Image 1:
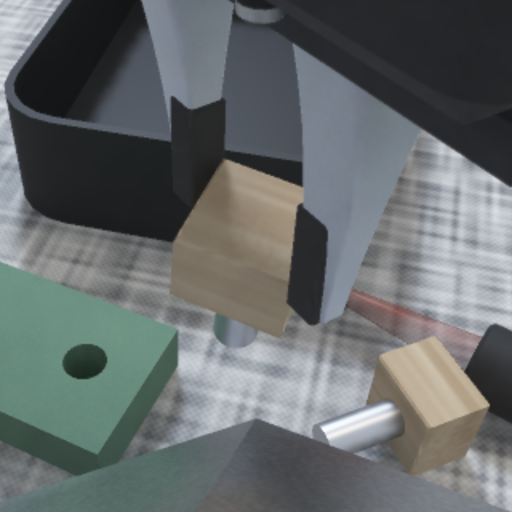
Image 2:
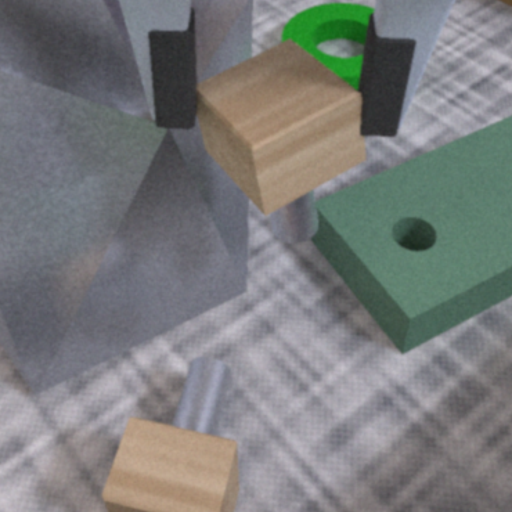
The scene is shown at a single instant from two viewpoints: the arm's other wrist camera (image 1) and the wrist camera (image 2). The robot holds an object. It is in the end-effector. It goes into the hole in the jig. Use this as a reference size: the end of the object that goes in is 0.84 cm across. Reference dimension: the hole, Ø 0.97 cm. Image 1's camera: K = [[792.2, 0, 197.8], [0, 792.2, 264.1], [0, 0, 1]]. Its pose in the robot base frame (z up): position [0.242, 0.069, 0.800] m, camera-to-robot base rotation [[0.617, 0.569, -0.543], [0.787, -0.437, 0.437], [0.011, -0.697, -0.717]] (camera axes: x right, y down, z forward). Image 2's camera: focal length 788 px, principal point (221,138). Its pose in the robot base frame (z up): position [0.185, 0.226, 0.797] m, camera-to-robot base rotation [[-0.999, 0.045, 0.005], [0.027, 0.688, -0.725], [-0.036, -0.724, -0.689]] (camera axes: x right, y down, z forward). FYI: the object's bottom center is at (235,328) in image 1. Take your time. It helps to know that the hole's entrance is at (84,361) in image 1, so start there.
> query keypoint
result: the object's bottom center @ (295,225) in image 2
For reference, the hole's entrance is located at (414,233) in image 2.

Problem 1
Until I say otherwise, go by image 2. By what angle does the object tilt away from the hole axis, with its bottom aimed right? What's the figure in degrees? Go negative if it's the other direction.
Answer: +8
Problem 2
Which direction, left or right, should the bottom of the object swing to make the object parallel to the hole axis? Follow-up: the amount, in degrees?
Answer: Left, 8°
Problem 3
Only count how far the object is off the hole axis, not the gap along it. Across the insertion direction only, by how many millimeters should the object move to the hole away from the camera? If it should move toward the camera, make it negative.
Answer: +24.2 mm
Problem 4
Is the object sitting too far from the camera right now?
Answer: No
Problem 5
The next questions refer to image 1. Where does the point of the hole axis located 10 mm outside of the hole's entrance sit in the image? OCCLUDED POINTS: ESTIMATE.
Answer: (80,332)
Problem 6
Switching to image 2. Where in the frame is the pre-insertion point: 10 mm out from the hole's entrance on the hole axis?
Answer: (420,203)
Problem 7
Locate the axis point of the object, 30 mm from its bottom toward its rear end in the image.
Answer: (274,98)
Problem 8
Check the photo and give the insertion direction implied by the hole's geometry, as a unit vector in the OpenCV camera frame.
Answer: [0.04, 0.72, 0.69]
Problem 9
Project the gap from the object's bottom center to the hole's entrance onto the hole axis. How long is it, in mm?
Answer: 25.5 mm
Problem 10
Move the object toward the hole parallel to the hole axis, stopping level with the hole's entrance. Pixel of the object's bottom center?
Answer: (291,306)
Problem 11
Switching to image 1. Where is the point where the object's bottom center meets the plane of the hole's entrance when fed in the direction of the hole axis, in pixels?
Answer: (229,406)
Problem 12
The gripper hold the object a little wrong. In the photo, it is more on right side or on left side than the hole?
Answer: Right side
